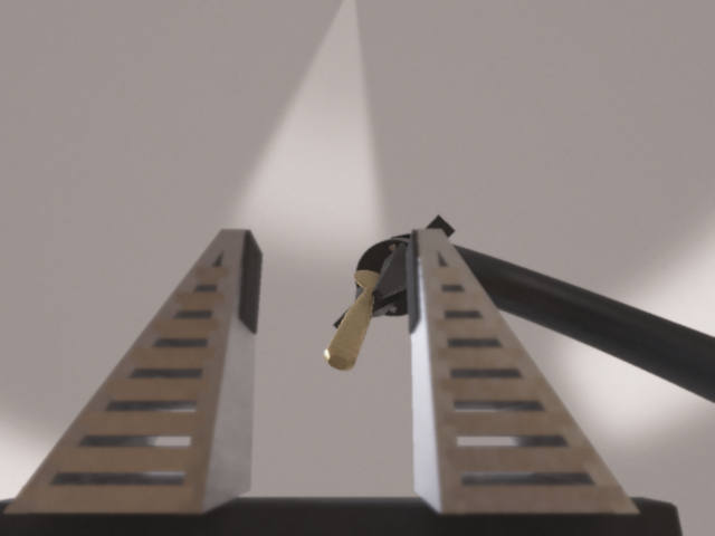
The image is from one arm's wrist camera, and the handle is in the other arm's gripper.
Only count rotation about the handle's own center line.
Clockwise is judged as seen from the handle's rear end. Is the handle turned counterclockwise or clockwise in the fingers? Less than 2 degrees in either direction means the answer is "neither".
clockwise
